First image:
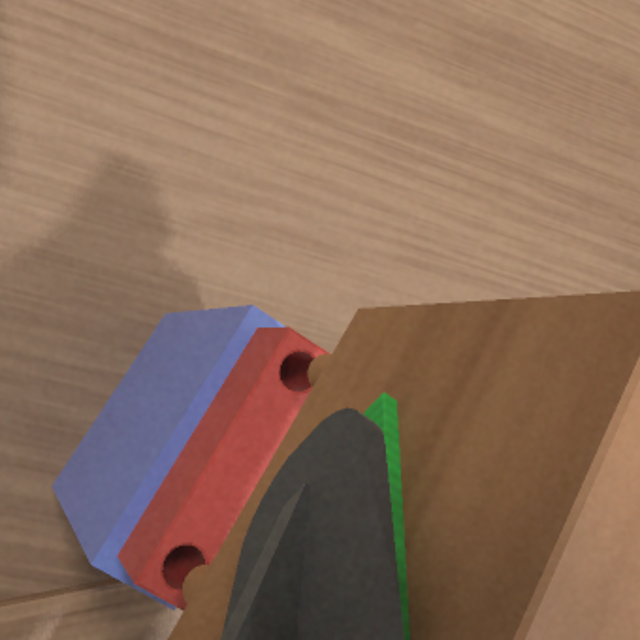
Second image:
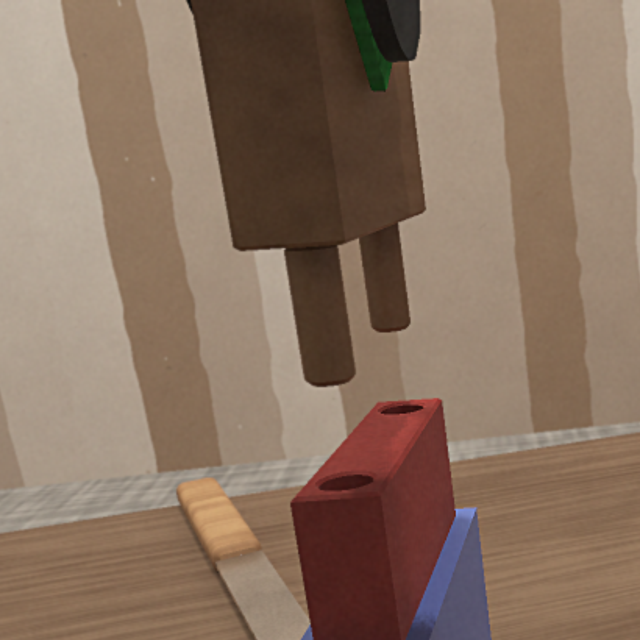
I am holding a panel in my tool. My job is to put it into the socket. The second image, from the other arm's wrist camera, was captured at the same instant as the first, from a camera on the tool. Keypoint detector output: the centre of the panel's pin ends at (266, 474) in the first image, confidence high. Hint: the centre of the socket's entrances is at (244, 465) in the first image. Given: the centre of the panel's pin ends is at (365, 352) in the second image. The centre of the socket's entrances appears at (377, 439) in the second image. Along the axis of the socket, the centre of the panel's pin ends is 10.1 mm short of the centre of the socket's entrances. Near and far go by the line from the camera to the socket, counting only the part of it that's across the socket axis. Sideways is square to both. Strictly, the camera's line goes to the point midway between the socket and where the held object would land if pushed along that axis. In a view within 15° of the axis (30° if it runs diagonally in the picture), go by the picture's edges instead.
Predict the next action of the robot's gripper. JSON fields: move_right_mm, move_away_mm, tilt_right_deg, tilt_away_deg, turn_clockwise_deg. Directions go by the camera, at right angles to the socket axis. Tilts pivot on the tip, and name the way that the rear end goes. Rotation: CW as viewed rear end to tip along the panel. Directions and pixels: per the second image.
{"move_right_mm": 0.0, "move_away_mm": -0.2, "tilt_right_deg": 0, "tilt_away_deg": 0, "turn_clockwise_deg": 0}
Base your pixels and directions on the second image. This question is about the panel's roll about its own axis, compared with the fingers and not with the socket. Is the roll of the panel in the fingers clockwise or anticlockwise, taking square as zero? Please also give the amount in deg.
Anticlockwise, 1°
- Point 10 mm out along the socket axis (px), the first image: (265, 476)
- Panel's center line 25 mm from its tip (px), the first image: (337, 509)
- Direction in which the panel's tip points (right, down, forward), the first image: [-0.40, 0.16, 0.90]
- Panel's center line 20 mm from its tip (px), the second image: (339, 167)
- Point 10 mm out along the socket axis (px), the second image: (365, 354)
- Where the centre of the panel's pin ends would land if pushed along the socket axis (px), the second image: (377, 439)
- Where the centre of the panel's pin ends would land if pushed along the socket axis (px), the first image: (244, 464)
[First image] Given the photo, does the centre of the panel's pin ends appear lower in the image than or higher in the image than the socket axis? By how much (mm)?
0 mm
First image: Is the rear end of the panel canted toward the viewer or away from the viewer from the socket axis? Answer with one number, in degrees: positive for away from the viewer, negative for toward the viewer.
0
